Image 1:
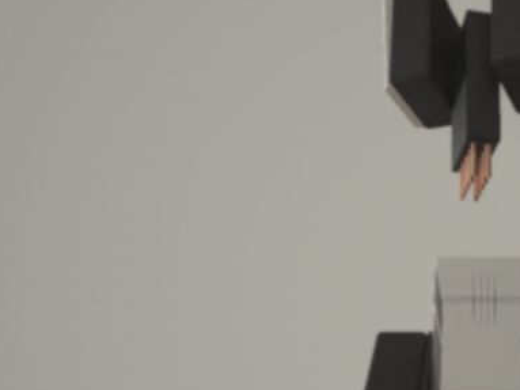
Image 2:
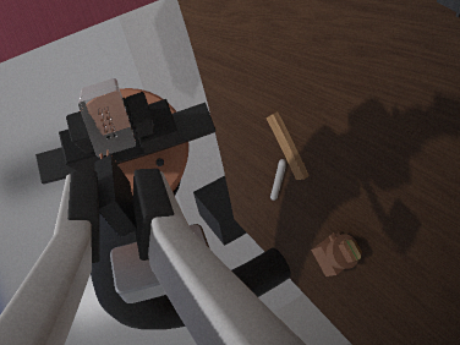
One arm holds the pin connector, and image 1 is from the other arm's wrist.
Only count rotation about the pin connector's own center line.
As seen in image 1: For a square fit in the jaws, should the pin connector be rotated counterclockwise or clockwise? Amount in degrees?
counterclockwise, 31°
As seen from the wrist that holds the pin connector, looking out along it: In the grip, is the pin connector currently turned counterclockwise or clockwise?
counterclockwise
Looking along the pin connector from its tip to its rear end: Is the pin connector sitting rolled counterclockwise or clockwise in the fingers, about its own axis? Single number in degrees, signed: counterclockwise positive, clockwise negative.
-31
